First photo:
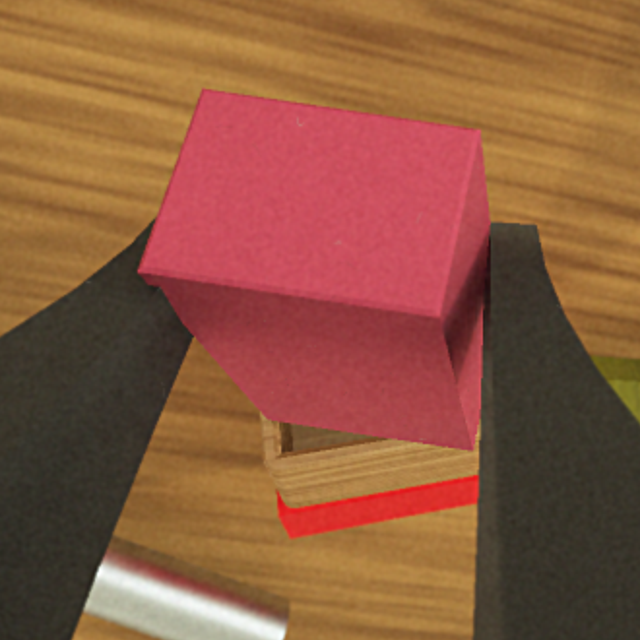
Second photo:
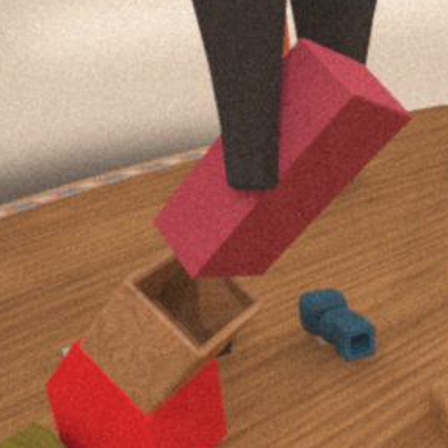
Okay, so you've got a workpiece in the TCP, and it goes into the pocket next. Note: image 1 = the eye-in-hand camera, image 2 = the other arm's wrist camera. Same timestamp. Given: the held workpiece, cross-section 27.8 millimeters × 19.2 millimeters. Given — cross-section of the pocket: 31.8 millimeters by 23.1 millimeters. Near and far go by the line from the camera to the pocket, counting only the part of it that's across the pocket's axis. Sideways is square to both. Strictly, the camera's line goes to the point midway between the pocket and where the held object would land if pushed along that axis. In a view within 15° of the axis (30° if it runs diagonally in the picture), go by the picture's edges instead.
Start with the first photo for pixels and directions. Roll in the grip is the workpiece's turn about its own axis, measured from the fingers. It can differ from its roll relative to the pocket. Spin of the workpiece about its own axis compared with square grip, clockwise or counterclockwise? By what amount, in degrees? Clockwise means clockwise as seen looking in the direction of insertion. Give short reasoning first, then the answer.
Across its tip, its midline runs from (291, 351) to (483, 380)
Square in the fingers, that would run from (288, 363) to (485, 367)
So it's rolled about 8° clockwise
=> clockwise, 8°
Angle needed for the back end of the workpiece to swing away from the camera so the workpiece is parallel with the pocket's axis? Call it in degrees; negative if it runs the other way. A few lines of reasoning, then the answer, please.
If it were straight, the workpiece would be seen about 17° from end-on
It's seen about 17° from end-on
Its back end leans 17 - 17 = 0°
=> 0
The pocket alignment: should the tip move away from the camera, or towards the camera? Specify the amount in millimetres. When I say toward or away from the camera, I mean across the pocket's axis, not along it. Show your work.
The first photo: tip at (387, 365), pocket at (385, 353)
The second photo: tip at (208, 250), pocket at (199, 291)
Let g be the gap along the axis, d the offset away from the first photo's camera, and s the offset to the right in the first photo
s ≈ 0.1 mm
In the first photo it looks -1.6 mm out along the axis: 0.29 g + 0.96 d = -1.6
In the second photo it looks 9.7 mm out along the axis: 0.8 g - 0.12 d - 0.59 s = 9.7
Solving: g = 11.4 mm, d = -5.1 mm
=> away, 5.1 mm
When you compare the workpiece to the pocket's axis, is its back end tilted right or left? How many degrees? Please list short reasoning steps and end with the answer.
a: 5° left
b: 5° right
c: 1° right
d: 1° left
Tip at (387, 365)
50 mm back along its center line: (330, 231)
If it were straight, that would be at (377, 222)
The difference has a component of 47.8 px left
At about 10.13 px/mm, that's 47.8 / 10.13 = 4.7 mm
Its back end leans asin(4.7 / 50) = 5° that way, so its tip points right
=> a
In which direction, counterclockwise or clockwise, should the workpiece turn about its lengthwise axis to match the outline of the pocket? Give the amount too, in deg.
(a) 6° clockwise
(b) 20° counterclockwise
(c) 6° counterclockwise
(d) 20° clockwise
b
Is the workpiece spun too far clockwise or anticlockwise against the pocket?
clockwise
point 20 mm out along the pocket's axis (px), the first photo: (382, 309)
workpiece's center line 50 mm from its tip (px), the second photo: (334, 106)
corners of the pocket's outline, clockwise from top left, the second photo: (135, 282), (198, 243), (256, 301), (199, 347)
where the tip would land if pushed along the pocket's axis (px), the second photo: (185, 277)
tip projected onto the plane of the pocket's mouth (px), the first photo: (389, 388)
